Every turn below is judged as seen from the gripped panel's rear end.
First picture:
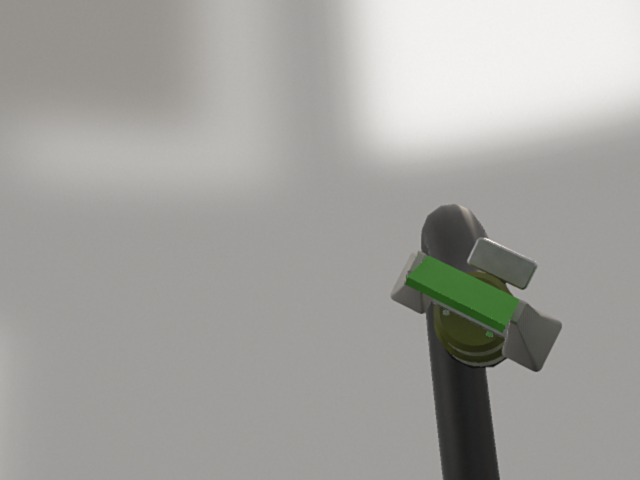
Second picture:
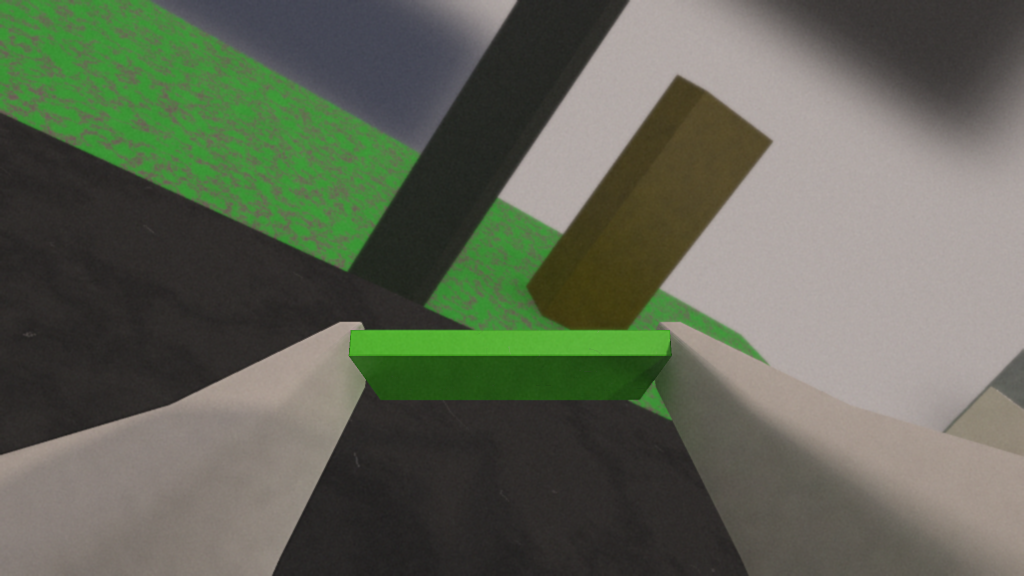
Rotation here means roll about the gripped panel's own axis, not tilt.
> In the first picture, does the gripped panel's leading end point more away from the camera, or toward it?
toward
